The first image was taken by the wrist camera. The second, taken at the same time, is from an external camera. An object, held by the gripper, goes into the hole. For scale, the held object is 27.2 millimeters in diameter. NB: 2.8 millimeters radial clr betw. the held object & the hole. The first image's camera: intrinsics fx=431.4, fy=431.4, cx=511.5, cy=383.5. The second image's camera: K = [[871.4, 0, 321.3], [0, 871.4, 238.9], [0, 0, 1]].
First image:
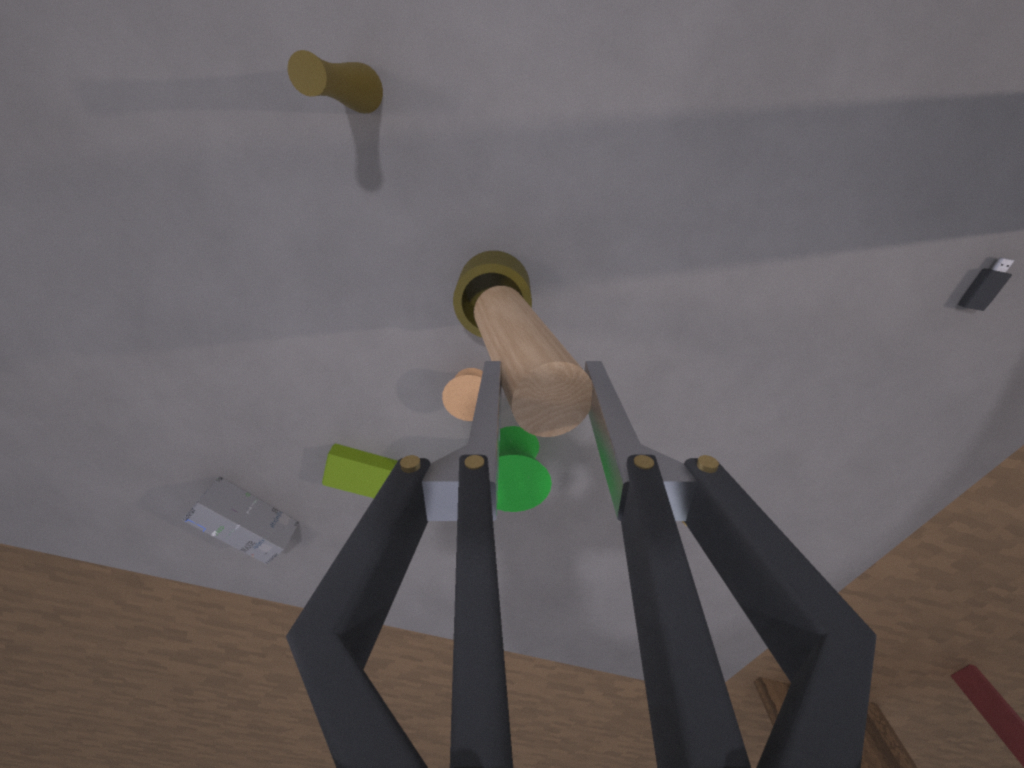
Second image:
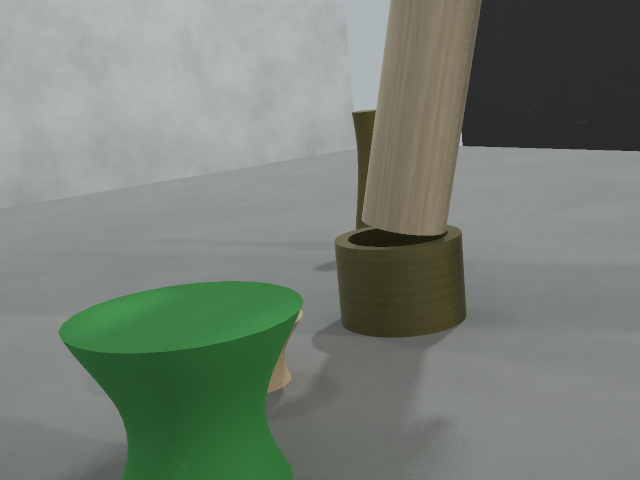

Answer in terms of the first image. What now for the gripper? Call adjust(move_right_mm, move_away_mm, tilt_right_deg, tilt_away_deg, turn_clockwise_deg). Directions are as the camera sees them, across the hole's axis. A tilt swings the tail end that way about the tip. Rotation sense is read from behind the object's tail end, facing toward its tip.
adjust(-4.4, -2.6, -11, 5, 0)
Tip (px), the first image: (500, 311)
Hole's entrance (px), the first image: (492, 303)
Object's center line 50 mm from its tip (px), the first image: (520, 345)
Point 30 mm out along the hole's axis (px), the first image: (490, 325)
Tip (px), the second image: (403, 224)
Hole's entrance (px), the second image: (397, 235)
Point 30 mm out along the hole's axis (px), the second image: (390, 144)
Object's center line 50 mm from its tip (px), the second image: (426, 67)
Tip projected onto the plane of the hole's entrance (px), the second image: (404, 237)
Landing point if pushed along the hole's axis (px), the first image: (500, 308)
